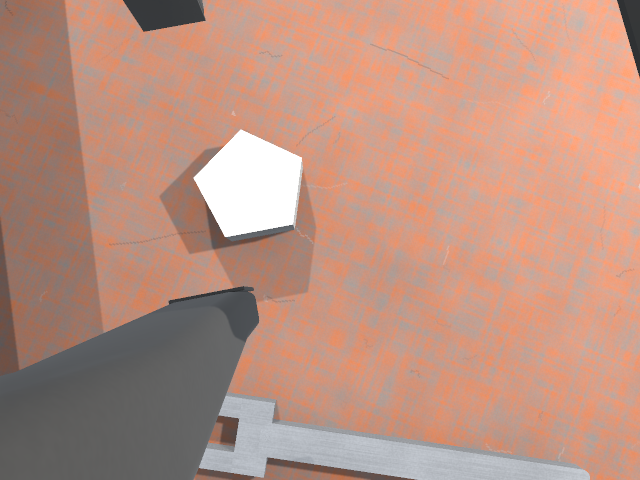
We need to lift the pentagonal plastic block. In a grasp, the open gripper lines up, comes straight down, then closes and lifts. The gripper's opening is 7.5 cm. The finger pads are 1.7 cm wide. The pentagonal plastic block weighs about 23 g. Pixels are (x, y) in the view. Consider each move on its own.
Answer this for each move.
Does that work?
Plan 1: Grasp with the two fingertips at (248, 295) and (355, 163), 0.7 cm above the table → No
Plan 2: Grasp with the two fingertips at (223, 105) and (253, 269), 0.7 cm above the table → Yes
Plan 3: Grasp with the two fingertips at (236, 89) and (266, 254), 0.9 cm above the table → Yes
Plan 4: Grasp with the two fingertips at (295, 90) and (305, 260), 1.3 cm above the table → Yes
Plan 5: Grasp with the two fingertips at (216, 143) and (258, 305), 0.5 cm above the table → Yes
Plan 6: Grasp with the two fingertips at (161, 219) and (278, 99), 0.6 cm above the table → Yes
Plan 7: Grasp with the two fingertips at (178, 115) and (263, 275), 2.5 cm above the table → No
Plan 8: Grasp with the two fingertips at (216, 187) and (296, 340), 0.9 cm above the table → No
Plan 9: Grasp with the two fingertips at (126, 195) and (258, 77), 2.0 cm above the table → No
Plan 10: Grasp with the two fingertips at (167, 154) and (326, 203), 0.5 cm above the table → Yes
